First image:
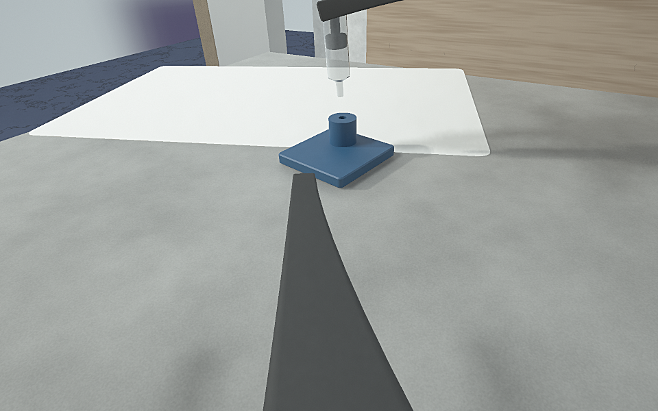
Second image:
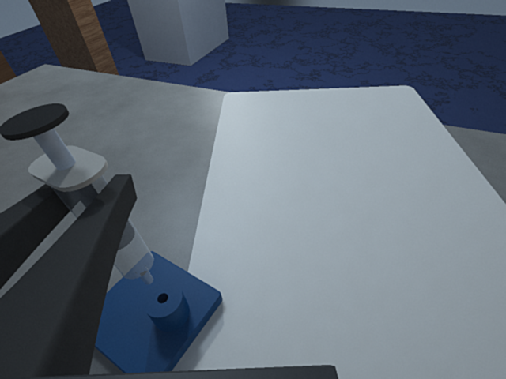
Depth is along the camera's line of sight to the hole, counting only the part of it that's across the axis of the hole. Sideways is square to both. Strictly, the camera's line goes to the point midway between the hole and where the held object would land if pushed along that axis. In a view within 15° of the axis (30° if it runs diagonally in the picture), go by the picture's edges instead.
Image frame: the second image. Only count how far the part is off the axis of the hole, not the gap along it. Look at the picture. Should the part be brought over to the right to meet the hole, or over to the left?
right
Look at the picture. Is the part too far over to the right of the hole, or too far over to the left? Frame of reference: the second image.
left
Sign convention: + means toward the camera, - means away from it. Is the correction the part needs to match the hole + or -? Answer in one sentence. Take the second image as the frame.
The correction is +.
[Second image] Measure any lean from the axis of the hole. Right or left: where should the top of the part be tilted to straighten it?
right
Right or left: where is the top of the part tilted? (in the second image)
left
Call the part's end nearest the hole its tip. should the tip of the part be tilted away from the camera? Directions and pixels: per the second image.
yes
